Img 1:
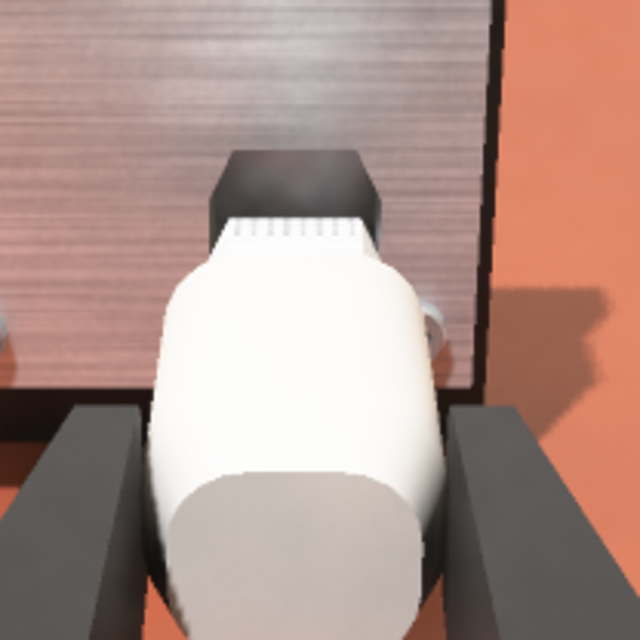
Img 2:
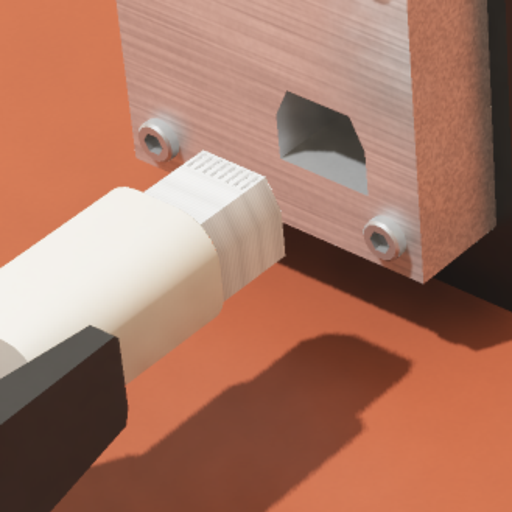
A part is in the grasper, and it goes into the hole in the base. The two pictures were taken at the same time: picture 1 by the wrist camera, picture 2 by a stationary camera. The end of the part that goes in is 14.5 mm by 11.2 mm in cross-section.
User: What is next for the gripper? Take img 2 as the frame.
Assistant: It's lined up and straight, so push it straight in.
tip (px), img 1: (294, 285)
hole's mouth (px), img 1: (294, 214)
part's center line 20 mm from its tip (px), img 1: (294, 395)
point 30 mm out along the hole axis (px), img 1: (295, 360)
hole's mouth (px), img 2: (320, 140)
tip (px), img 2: (239, 199)
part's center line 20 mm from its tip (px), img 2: (132, 277)
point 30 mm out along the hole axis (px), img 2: (166, 253)
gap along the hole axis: 0.0162 m
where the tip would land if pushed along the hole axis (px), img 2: (320, 139)
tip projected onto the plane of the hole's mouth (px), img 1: (294, 212)
